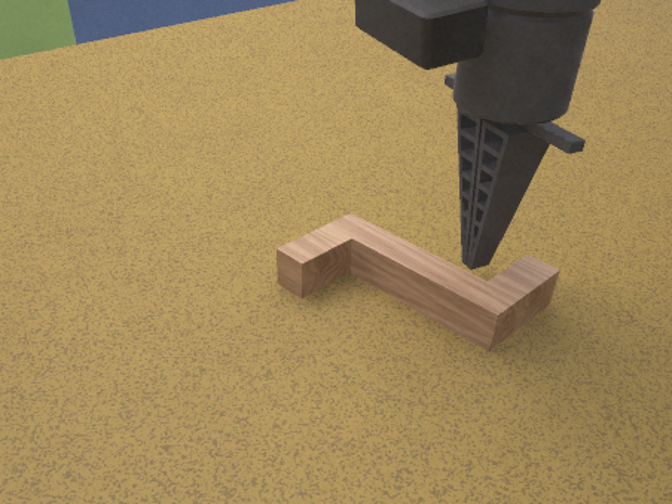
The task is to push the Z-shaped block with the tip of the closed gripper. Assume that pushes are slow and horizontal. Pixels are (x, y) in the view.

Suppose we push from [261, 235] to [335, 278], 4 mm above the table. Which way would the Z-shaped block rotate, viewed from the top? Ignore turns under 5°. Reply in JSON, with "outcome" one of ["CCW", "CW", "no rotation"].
{"outcome": "CCW"}
